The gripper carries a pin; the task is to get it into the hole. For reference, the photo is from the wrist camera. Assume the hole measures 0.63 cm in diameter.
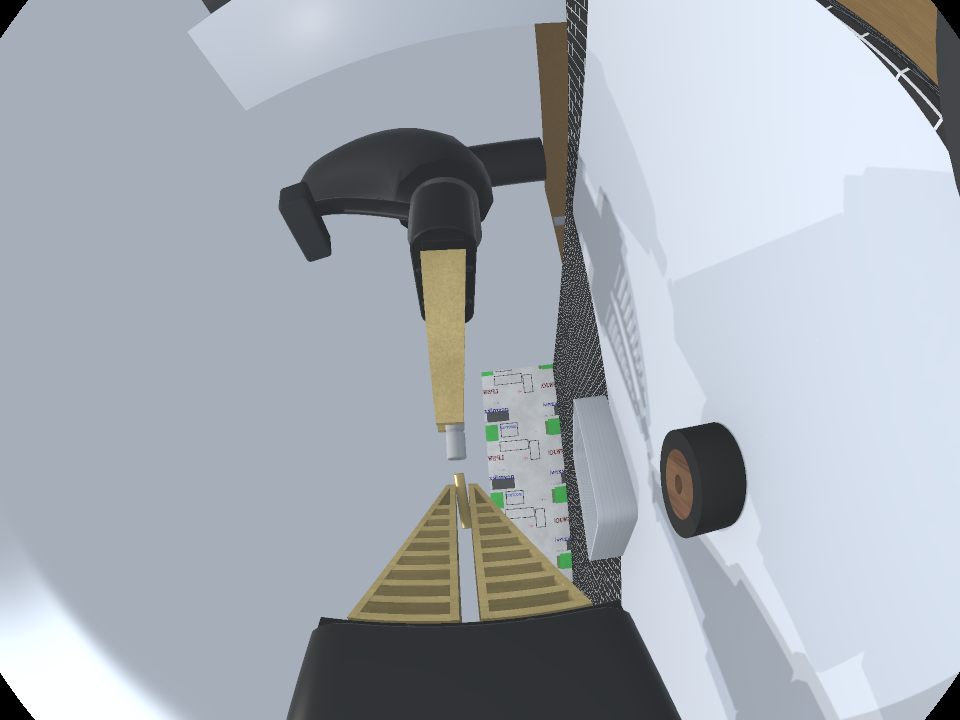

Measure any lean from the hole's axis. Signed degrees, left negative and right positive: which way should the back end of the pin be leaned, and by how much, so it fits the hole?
-5.5°
